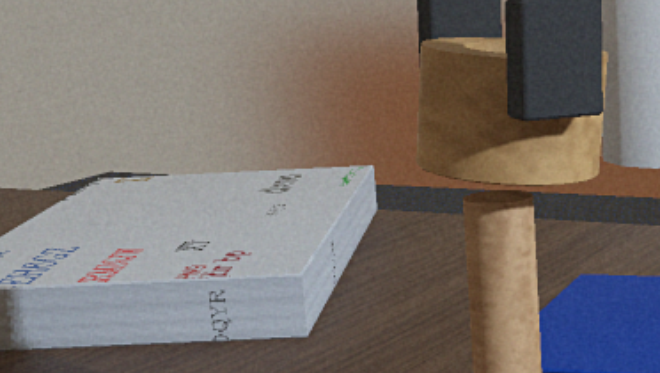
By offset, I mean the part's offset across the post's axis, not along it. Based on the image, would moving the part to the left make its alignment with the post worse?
No
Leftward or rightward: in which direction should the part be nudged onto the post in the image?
Leftward
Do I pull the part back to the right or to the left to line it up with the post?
left
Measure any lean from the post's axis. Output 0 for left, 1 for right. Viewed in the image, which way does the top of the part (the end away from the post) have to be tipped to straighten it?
0
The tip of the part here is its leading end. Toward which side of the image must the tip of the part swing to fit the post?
Right
